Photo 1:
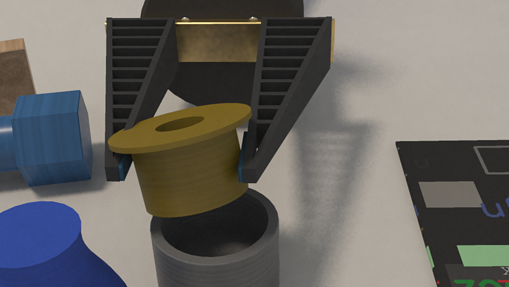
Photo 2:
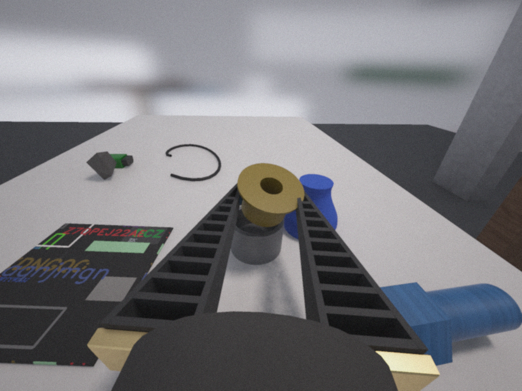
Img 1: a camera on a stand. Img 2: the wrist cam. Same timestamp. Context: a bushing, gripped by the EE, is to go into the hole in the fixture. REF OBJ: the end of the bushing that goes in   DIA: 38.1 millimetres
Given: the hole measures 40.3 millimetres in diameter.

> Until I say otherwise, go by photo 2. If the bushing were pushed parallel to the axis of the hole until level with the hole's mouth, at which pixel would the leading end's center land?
(263, 218)
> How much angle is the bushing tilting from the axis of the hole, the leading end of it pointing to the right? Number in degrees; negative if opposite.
-11
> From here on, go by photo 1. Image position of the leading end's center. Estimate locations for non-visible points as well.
(197, 195)
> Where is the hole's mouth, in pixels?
(214, 220)
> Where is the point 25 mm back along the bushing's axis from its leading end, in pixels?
(181, 130)
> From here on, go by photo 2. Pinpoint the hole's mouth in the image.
(256, 218)
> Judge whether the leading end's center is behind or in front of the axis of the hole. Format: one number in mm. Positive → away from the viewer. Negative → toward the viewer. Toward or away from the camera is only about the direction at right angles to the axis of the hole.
-0.1
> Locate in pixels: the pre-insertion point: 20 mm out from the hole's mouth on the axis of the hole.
(257, 198)
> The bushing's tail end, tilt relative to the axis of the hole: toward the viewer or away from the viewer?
toward
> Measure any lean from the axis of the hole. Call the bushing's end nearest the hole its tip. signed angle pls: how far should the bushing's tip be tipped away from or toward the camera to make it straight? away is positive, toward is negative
-17°
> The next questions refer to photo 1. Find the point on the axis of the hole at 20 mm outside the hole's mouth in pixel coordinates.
(211, 176)
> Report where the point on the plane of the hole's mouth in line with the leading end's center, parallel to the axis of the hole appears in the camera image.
(199, 220)
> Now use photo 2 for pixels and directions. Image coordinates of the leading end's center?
(263, 207)
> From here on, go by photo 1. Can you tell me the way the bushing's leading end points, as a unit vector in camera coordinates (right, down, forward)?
[0.21, 0.95, 0.25]
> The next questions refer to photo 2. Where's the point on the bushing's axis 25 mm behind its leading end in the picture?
(270, 187)
